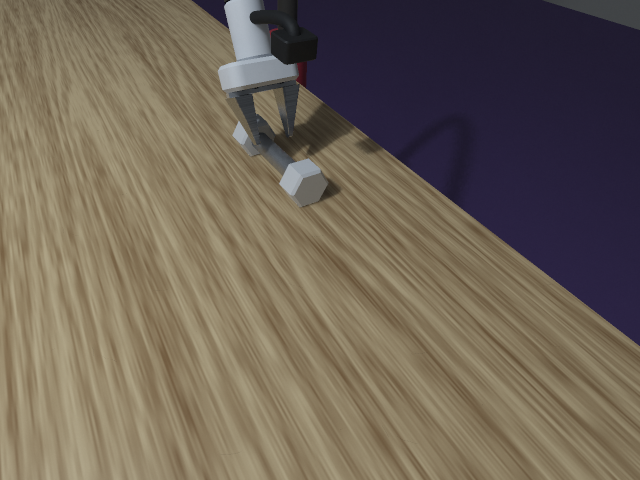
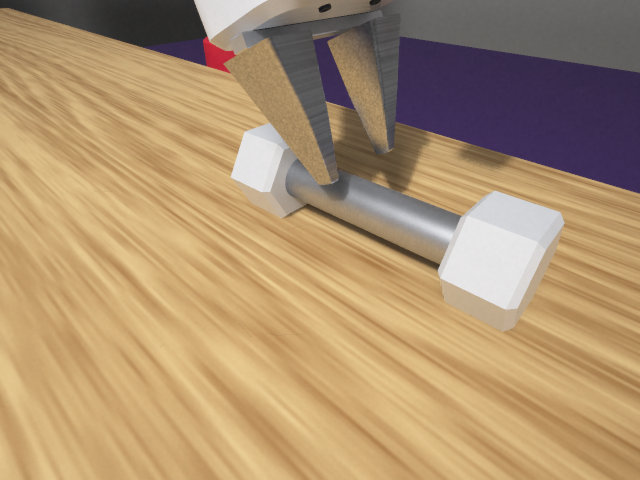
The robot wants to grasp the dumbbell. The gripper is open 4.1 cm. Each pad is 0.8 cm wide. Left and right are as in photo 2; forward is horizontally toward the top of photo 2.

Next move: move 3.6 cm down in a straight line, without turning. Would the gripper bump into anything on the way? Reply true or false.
false
